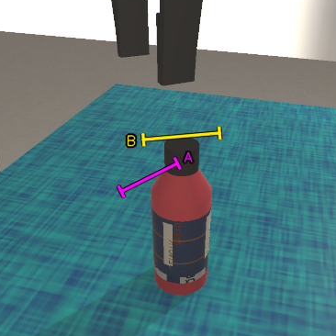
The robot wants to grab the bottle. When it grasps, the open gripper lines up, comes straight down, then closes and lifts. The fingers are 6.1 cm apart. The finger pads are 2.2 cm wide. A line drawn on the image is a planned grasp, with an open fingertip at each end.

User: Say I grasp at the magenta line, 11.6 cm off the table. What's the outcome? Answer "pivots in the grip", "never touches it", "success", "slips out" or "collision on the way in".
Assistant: collision on the way in
